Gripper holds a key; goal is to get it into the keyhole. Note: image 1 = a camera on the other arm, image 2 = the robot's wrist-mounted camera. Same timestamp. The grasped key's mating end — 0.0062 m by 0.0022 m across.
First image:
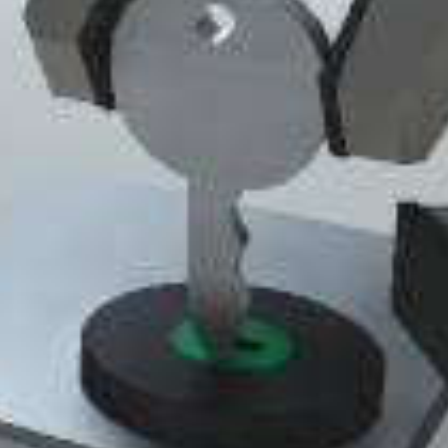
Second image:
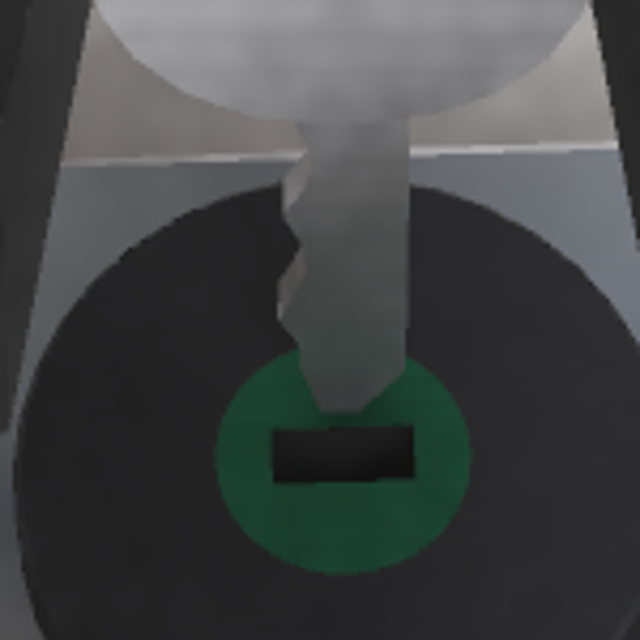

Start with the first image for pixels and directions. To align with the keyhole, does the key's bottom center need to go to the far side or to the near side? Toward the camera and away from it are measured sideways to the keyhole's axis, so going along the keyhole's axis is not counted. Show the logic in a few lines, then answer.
The first image: bottom at (221, 350), keyhole at (231, 341)
The second image: bottom at (340, 392), keyhole at (343, 455)
Let g be the gap along the axis, d the offset away from the first image's camera, and s the offset to the right in the first image
s ≈ -1.0 mm
In the first image it looks -1.0 mm out along the axis: 0.9 g + 0.44 d = -1.0
In the second image it looks 2.9 mm out along the axis: 0.47 g - 0.83 d - 0.31 s = 2.9
Solving: g = 0.3 mm, d = -2.9 mm
Answer: far side
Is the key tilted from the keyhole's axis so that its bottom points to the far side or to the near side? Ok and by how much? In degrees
far side, 9 deg
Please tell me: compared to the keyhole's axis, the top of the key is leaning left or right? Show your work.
Bottom at (221, 350)
30 mm back along its center line: (222, 92)
If it were straight, that would be at (242, 75)
The difference has a component of 19.1 px left
At about 10.54 px/mm, that's 19.1 / 10.54 = 1.8 mm
Its top leans asin(1.8 / 30) = 3° that way, so its bottom points right
Answer: left
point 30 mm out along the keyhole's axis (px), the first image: (253, 71)
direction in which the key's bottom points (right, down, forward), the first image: [0.08, 0.90, 0.44]
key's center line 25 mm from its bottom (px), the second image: (341, 23)
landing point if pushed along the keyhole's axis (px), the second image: (340, 395)
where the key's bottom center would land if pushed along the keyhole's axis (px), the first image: (220, 353)
